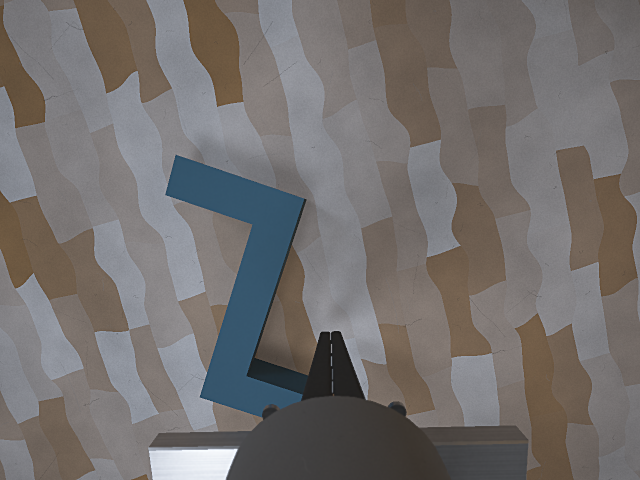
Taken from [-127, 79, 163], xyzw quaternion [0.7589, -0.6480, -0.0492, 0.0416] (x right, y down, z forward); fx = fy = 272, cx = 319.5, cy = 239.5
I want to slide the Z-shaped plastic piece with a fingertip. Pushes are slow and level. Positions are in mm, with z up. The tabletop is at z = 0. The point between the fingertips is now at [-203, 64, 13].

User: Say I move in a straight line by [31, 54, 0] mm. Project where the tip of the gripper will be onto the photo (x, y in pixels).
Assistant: [246, 273]

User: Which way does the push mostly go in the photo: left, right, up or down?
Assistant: left

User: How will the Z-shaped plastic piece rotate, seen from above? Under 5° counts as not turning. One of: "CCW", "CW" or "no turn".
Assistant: CCW
